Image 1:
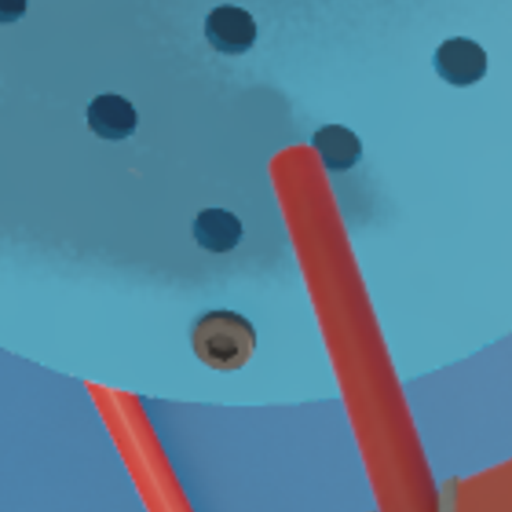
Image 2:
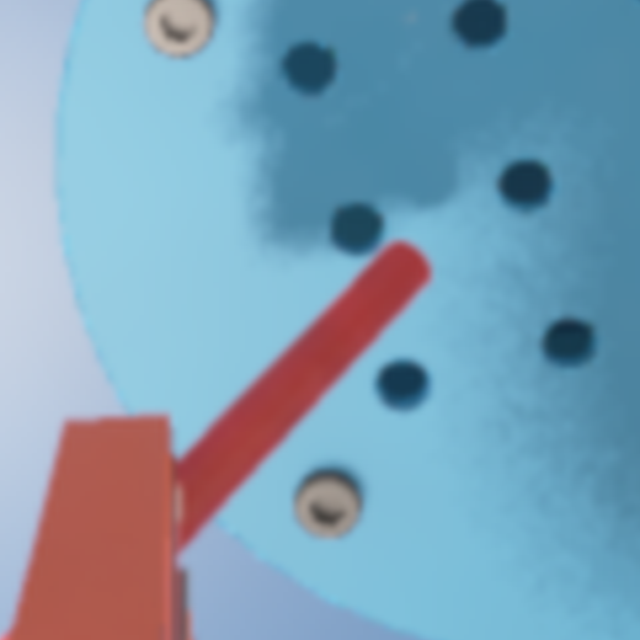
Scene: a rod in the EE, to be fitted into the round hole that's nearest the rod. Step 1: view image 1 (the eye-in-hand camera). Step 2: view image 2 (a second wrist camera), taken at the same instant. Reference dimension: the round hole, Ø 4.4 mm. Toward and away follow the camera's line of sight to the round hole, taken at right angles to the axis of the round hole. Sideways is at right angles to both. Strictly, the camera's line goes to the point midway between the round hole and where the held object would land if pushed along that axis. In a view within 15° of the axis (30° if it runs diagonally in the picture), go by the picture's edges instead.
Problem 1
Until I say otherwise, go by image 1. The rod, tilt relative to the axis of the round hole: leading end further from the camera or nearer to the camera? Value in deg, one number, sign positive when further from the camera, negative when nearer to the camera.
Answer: -16

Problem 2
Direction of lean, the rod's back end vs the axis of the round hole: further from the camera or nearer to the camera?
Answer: Further

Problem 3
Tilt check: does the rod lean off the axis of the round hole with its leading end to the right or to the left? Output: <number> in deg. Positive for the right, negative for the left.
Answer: -31

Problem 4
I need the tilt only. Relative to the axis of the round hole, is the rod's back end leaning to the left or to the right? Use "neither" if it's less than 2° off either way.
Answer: Right

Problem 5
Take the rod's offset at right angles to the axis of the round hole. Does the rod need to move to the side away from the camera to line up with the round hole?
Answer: Yes
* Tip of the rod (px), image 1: [294, 162]
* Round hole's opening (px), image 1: [335, 148]
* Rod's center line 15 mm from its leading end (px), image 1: [346, 318]
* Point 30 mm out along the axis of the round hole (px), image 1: [263, 355]
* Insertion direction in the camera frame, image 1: [0.06, -0.36, 0.93]
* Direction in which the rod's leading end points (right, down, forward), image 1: [-0.34, -0.68, 0.64]
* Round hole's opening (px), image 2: [357, 229]
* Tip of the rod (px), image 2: [407, 264]
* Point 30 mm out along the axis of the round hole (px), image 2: [365, 407]
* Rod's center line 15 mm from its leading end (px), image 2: [298, 379]
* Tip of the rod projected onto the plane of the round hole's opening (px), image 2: [402, 223]
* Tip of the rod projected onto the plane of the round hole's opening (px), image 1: [312, 115]

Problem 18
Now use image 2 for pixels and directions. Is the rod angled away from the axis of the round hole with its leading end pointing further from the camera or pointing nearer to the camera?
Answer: Nearer

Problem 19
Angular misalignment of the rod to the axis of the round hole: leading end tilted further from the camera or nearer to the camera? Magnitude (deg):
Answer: 12° nearer
